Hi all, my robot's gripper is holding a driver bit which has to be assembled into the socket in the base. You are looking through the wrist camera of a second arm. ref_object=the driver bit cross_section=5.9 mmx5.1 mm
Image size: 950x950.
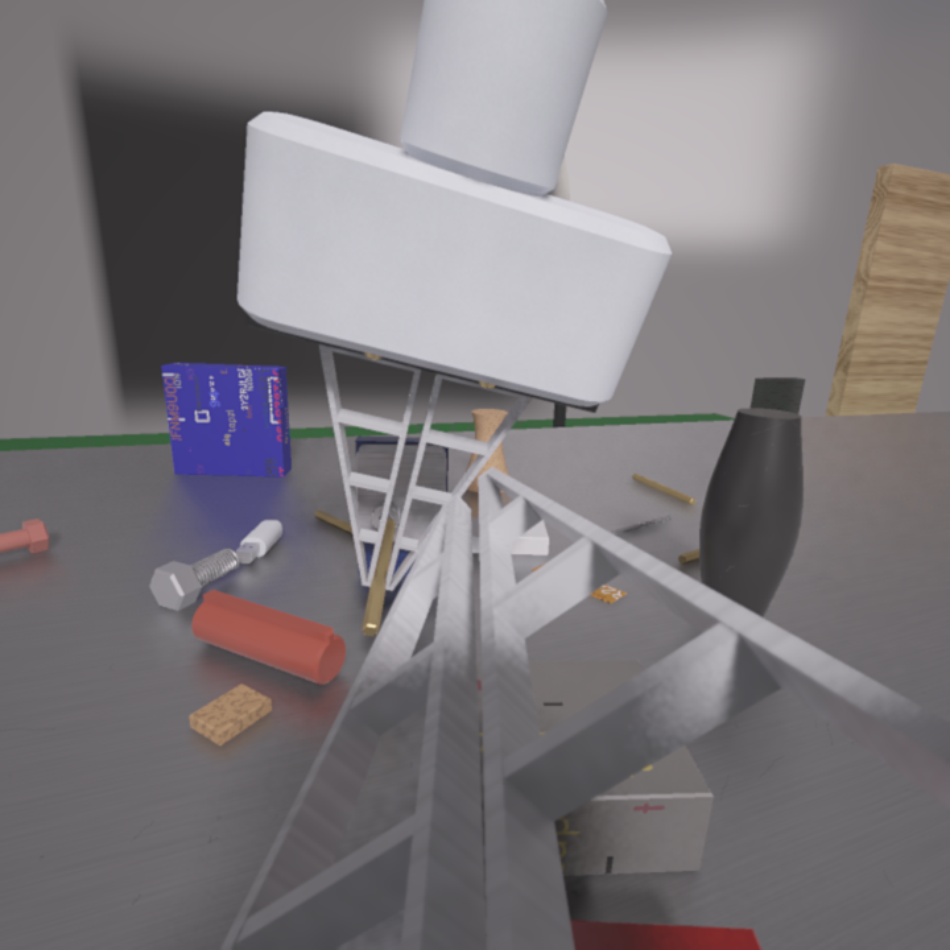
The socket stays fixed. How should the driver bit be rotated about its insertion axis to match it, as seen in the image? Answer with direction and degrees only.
counterclockwise 12 degrees
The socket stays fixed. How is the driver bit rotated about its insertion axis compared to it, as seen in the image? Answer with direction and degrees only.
clockwise 12 degrees
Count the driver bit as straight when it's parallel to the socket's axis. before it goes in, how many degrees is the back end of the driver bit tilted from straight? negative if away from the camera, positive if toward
-12°
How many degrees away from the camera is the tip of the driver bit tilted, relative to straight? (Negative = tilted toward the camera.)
-12°
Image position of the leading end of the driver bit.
(389, 523)
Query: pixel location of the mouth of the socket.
(385, 519)
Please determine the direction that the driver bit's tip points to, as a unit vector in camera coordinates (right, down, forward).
[-0.05, -0.47, 0.88]
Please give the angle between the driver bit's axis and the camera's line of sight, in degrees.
33°
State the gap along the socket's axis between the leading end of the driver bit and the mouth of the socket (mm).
5 mm
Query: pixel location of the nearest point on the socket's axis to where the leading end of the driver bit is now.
(384, 523)
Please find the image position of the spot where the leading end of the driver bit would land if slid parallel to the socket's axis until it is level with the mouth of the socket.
(390, 518)
